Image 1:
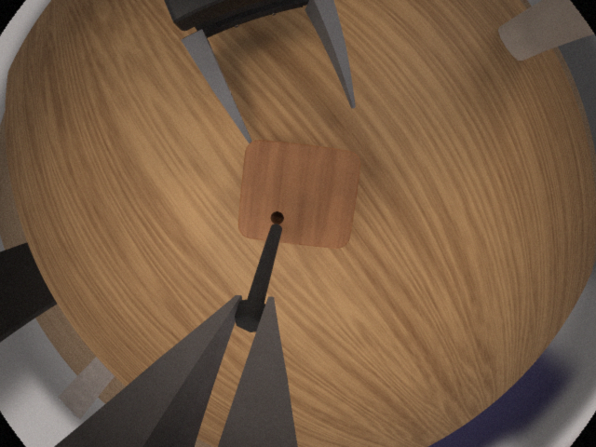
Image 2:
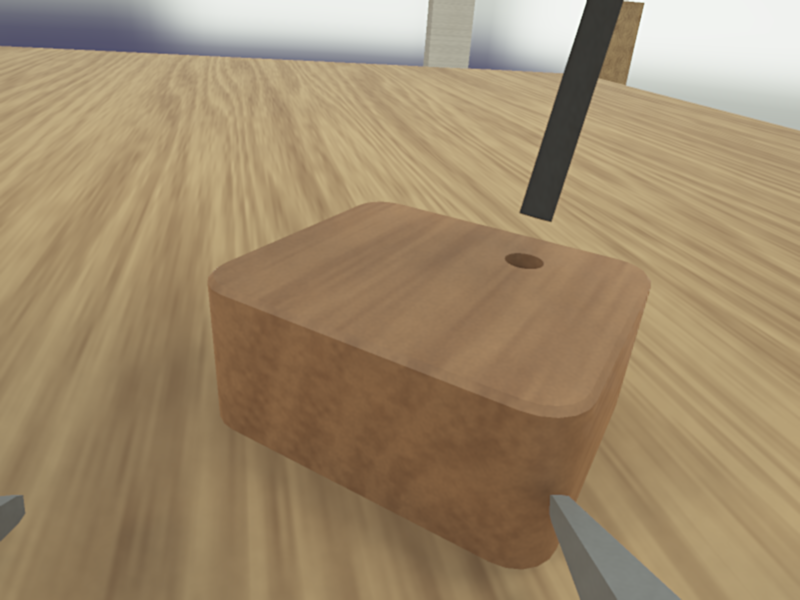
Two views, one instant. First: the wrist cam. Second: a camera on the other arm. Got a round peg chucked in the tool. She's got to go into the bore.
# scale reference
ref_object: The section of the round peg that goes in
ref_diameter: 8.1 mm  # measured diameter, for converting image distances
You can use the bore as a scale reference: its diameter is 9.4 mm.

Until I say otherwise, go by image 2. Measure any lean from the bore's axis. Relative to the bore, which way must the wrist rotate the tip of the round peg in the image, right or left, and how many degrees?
Right, 8 degrees
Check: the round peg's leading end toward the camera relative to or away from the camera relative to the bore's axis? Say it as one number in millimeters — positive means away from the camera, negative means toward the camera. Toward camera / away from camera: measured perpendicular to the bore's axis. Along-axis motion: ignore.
5.8
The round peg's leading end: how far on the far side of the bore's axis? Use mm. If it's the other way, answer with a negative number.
5.8
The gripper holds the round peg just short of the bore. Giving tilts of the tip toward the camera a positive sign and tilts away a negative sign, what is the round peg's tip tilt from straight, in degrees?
+20°
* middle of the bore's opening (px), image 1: [277, 218]
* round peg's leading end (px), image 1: [276, 228]
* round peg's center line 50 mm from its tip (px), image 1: [260, 284]
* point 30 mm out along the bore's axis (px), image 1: [272, 226]
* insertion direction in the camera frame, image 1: [0.00, -0.19, 0.98]
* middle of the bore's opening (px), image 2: [524, 260]
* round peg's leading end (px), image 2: [535, 217]
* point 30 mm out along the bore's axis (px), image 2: [546, 133]
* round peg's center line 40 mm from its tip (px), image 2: [589, 49]
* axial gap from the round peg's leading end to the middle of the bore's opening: 9.1 mm
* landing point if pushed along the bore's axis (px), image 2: [528, 252]
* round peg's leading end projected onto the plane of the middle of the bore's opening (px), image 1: [277, 226]
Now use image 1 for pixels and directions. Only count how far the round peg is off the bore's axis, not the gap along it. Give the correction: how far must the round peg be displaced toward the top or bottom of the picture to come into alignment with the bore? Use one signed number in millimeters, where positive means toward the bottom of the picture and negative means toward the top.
-5.9 mm
